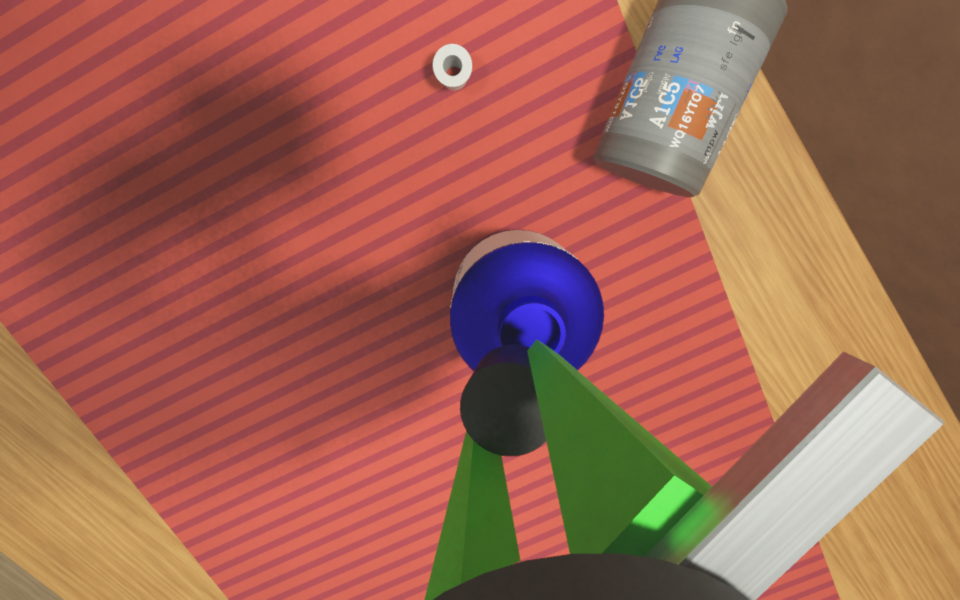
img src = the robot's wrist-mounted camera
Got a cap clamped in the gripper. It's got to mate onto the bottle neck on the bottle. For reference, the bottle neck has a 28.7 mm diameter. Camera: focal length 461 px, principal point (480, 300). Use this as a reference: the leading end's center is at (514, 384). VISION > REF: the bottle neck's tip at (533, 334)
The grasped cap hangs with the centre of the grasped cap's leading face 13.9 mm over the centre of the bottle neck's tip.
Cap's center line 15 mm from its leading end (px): (511, 397)
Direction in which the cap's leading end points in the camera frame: [0.16, -0.13, 0.98]
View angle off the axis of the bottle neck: 21 deg
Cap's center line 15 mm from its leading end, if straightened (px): (518, 402)
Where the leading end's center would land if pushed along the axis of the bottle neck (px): (511, 370)
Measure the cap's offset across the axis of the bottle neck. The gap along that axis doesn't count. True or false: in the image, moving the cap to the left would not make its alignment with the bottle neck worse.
False
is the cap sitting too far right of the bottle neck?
no
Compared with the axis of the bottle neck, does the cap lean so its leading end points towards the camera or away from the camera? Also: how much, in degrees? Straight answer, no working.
10 deg away
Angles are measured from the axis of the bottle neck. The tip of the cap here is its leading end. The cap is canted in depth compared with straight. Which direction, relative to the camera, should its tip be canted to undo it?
Toward the camera
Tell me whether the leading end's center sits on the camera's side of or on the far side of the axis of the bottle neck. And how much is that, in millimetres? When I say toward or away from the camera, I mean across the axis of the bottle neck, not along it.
13.2 mm to the far side
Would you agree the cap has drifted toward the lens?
No
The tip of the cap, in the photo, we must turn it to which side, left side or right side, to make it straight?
left
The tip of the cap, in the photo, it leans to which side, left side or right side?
right
